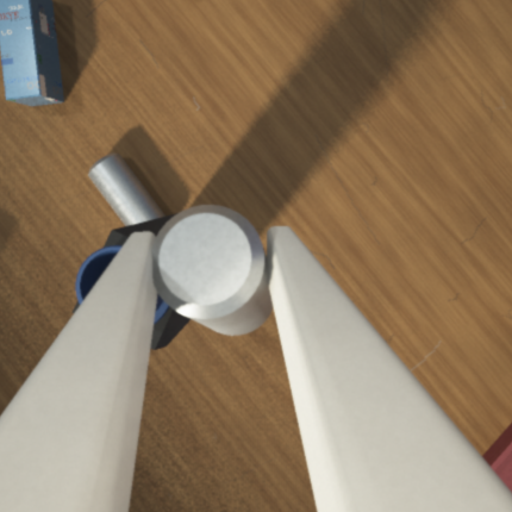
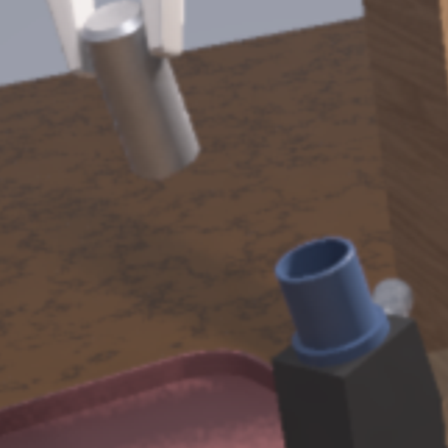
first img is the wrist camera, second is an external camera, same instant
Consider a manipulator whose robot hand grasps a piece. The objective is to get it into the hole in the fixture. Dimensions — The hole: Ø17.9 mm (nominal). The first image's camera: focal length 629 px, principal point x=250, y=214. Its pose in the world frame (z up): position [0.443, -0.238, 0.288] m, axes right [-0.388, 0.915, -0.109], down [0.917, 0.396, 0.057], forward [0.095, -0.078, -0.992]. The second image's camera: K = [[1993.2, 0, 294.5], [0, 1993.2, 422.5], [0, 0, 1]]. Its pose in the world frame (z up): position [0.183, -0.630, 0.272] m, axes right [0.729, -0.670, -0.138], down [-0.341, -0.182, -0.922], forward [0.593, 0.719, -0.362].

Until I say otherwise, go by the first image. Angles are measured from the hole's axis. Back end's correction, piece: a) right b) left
a
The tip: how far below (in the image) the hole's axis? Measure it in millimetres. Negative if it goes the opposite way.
3.6
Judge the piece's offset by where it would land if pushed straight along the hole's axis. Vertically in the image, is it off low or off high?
Low
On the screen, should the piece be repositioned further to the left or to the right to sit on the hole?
It should be repositioned further to the left.
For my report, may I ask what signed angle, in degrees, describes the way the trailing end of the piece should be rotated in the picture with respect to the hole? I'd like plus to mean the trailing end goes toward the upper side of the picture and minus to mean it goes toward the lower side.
-5.0°
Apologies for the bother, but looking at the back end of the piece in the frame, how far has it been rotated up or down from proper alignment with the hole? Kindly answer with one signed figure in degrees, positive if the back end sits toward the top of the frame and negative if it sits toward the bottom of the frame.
+5.0°
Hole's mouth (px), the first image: x=114, y=284
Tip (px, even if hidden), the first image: x=235, y=294
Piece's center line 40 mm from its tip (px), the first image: x=206, y=260
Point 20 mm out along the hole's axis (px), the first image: x=94, y=279
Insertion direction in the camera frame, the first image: [0.01, 0.17, 0.99]
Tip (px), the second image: x=167, y=163
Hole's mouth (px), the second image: x=313, y=258
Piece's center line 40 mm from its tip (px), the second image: x=114, y=20
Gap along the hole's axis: 28.6 mm
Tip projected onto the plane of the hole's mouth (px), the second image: x=206, y=263
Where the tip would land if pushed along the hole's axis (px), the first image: x=239, y=298
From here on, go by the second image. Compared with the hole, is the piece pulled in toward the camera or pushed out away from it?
Pushed out
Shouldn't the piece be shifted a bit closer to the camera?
Yes
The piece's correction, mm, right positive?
25.5 mm
